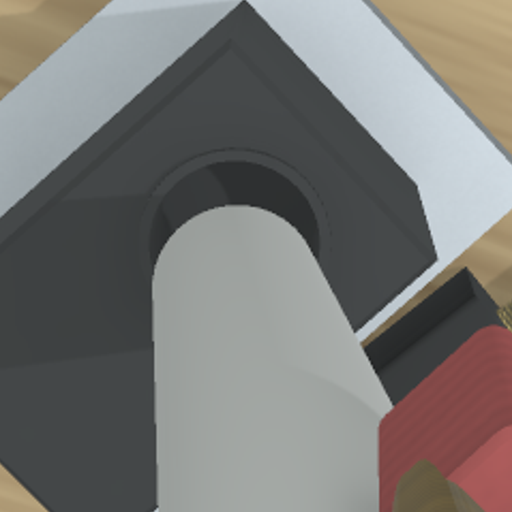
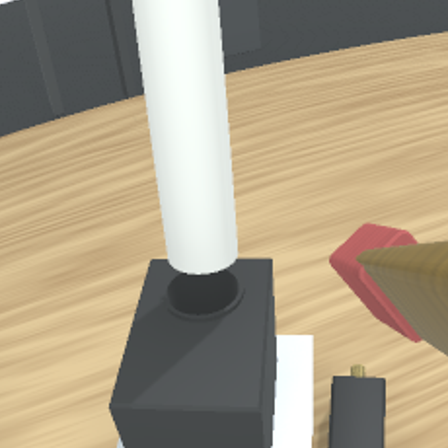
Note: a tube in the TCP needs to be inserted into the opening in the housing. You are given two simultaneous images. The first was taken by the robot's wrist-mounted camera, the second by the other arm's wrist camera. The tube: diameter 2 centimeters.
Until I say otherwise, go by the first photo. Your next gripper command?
Tilt the tube's back end 5° left and 4° down in the image, pivoting on its tip. Shift the tube 1.9 mm up in the image. Then guide it straight in.
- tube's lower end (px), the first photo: (235, 286)
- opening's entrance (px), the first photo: (234, 243)
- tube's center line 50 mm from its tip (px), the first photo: (262, 388)
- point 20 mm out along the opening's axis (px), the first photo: (227, 284)
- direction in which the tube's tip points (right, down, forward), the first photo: [-0.18, -0.09, 0.98]
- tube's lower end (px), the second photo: (202, 254)
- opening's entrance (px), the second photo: (202, 289)
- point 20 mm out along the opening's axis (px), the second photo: (194, 236)
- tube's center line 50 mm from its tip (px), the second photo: (184, 83)
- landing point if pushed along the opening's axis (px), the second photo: (208, 291)
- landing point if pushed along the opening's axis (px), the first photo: (240, 258)
